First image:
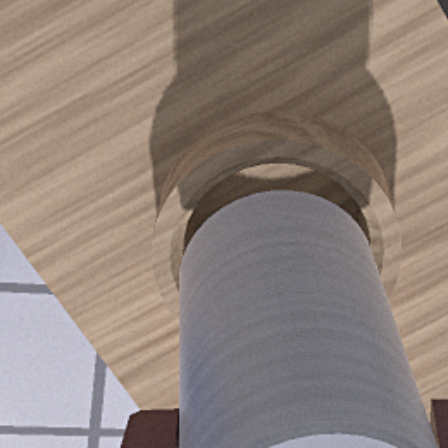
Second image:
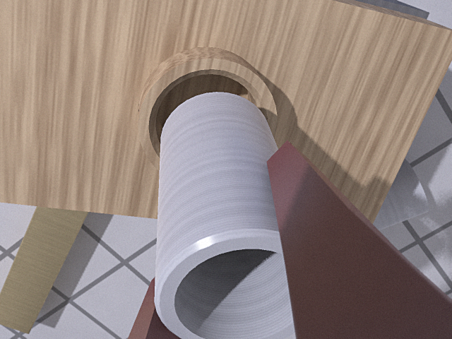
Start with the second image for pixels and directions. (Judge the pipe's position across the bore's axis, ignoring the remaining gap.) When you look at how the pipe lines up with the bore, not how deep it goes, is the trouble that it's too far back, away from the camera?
Yes
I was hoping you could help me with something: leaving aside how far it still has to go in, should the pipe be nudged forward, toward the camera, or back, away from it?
forward
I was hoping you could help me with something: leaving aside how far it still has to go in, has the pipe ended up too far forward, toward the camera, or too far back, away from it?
back
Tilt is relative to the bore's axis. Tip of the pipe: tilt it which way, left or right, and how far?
4° to the left
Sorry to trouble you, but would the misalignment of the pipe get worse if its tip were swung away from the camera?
No
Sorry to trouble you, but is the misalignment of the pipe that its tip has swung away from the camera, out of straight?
No
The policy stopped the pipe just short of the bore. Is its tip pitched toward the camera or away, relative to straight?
Its tip is pitched toward the camera.
